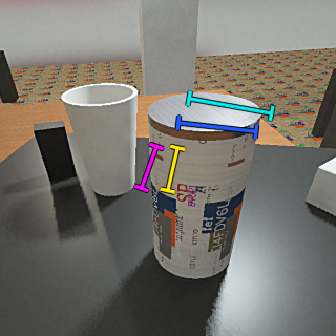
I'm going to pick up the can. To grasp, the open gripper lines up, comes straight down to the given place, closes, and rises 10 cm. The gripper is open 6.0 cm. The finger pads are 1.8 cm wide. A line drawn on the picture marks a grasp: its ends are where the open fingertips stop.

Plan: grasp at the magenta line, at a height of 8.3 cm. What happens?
It slips out as the fingers close.
